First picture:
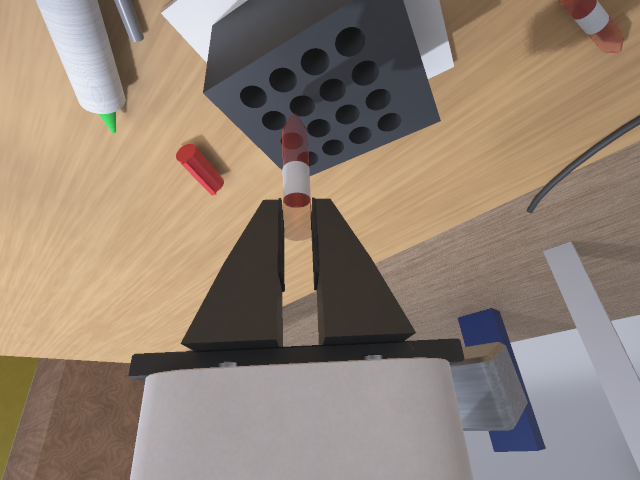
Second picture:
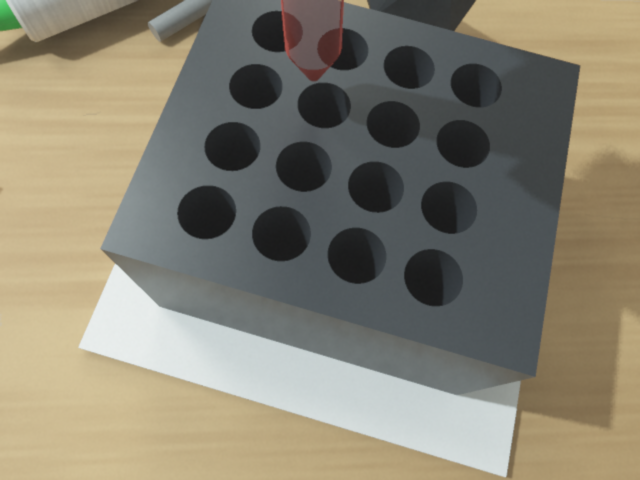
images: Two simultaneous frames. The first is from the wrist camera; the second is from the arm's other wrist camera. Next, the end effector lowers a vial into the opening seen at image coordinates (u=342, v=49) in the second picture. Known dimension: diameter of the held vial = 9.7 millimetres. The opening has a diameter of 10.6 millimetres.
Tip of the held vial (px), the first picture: (294, 115)
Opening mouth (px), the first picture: (283, 80)
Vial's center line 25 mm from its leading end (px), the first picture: (295, 165)
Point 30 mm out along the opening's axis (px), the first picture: (285, 137)
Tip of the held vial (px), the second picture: (313, 76)
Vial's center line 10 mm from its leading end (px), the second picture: (313, 41)
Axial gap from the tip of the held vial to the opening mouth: 5.6 mm
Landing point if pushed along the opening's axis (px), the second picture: (312, 93)
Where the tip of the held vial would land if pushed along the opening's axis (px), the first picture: (294, 106)
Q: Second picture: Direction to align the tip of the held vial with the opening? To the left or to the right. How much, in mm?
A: 5.1 mm right
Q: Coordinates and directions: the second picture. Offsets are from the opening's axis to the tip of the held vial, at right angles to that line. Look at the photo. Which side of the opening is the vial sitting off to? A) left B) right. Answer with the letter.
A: A
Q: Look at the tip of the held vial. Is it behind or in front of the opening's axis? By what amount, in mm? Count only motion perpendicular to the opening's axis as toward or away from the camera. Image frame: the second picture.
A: 11.5 mm in front
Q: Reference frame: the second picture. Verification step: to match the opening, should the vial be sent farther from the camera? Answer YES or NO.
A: YES
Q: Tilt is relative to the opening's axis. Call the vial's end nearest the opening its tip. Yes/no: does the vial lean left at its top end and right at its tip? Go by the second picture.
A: yes
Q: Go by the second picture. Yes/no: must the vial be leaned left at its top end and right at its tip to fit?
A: no
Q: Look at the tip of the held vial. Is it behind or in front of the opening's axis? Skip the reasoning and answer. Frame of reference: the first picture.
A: Behind
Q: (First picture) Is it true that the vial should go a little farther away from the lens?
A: No
